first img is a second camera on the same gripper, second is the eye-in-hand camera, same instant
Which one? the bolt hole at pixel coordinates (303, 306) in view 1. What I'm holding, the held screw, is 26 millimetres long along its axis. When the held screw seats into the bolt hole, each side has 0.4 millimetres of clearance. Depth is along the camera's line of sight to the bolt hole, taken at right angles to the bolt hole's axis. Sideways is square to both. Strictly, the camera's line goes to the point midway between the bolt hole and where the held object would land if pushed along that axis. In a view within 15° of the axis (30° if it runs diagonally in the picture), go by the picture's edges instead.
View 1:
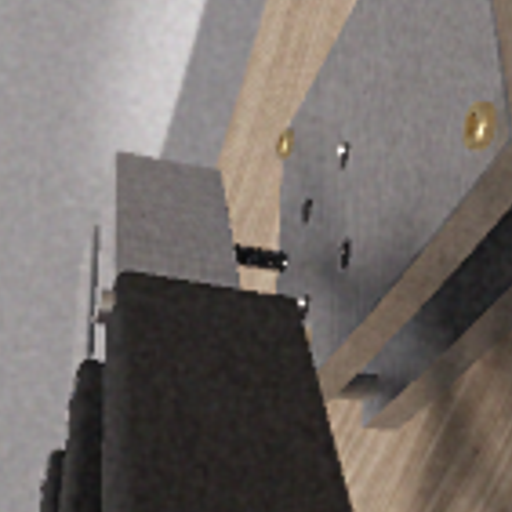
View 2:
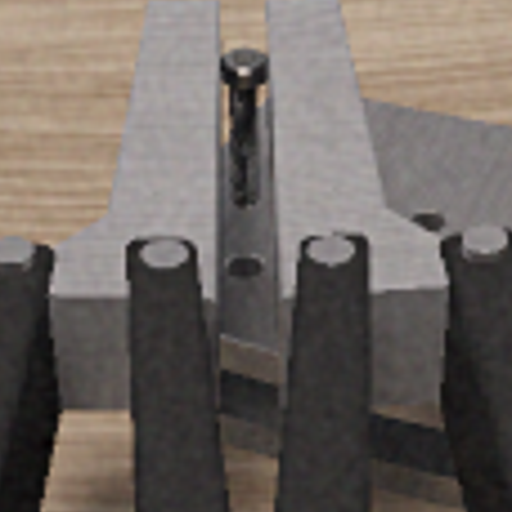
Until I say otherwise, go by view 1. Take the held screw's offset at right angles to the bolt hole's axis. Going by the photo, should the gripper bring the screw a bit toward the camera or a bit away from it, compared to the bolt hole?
A bit toward the camera, 10.2 mm.
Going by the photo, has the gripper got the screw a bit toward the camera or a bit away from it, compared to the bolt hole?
A bit away from the camera, 10.2 mm.
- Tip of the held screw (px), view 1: (285, 262)
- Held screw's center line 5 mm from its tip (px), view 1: (256, 258)
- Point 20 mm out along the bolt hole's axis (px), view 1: (180, 288)
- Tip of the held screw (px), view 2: (244, 202)
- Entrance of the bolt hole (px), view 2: (244, 265)
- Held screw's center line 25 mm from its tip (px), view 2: (244, 62)
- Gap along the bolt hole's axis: 1.7 mm
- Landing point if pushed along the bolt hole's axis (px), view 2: (244, 210)
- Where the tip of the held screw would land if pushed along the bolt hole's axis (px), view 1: (294, 264)
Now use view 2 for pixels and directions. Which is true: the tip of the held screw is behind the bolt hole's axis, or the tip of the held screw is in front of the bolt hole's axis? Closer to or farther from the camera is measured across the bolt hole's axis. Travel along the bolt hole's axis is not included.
Behind
